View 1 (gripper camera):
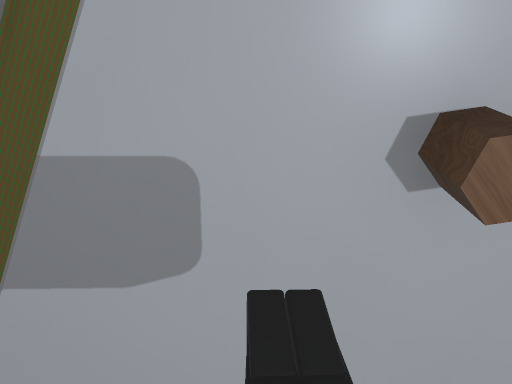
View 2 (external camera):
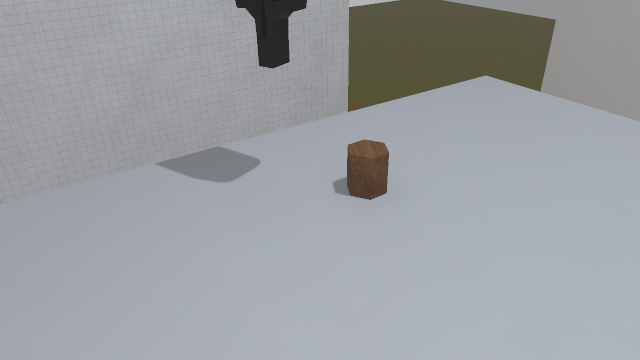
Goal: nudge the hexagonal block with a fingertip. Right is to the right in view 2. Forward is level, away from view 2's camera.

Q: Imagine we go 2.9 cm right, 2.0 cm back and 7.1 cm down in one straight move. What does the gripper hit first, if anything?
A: Nothing
